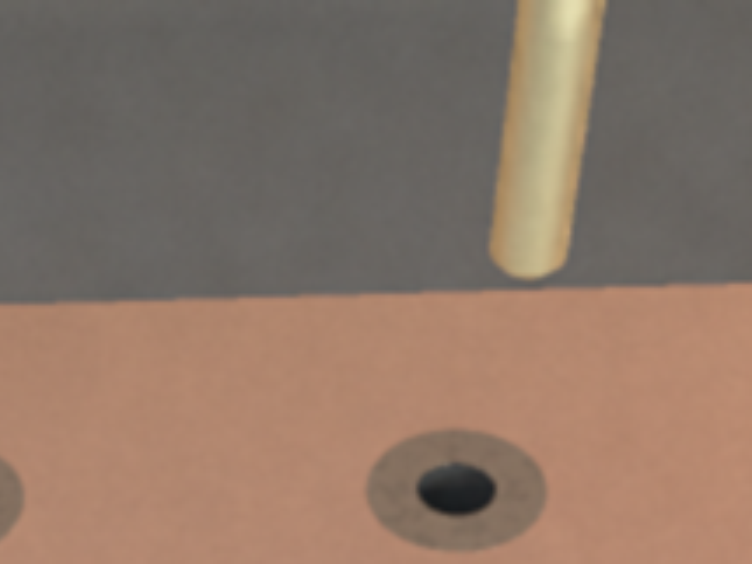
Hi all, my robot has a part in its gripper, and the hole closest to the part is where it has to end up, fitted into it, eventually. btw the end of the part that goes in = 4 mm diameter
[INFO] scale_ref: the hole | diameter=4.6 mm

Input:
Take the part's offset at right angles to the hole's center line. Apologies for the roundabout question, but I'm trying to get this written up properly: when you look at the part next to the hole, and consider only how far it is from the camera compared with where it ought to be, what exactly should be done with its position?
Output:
Move it closer to the camera
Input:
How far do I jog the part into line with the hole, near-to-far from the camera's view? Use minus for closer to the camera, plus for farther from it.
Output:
-2.6 mm
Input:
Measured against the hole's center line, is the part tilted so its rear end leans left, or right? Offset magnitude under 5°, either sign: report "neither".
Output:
neither
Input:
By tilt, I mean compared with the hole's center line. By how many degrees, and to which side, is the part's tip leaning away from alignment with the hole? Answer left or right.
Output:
2 degrees, left
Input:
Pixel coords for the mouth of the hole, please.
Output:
(456, 489)
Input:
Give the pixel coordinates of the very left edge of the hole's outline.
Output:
(416, 487)
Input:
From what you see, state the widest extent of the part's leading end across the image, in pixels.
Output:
53 px
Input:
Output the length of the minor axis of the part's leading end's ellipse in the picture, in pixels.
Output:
33 px
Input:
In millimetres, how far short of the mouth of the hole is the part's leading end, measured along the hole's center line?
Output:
13.3 mm
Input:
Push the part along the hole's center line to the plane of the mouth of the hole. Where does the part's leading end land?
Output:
(507, 462)
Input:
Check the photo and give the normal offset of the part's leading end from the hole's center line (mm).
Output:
3.8 mm
